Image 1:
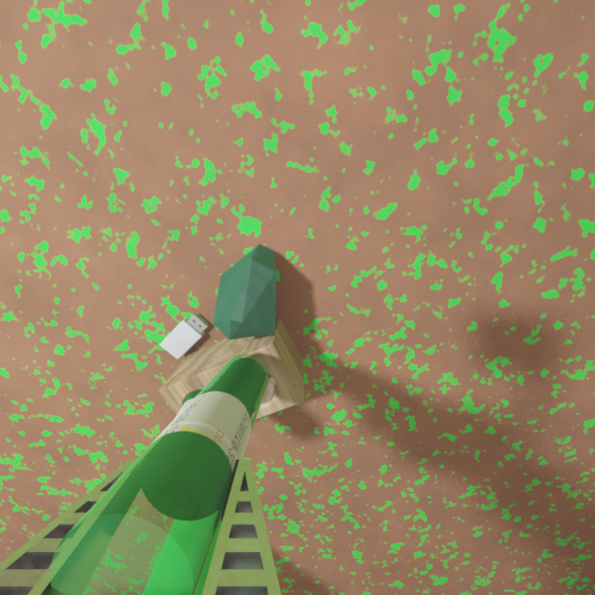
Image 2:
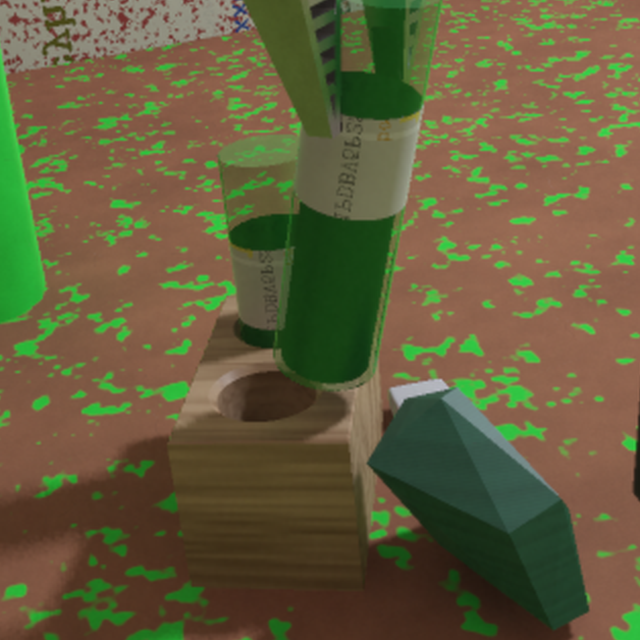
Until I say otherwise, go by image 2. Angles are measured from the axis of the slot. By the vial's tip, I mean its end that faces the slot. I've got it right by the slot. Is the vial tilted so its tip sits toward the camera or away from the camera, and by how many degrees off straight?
Tip away from the camera, 8°

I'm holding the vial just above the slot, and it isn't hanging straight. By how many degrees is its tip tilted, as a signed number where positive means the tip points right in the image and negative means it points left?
-11°

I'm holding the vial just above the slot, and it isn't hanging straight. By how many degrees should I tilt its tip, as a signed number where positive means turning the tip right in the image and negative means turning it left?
11°

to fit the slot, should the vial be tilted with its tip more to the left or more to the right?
right

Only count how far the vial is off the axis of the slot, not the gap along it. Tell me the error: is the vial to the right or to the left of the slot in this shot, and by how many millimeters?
To the right, 17 millimeters

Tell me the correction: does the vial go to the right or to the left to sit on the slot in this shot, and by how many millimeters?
To the left, 17 millimeters

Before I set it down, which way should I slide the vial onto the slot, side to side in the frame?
Left

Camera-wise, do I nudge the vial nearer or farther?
farther

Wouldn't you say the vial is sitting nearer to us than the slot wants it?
Yes
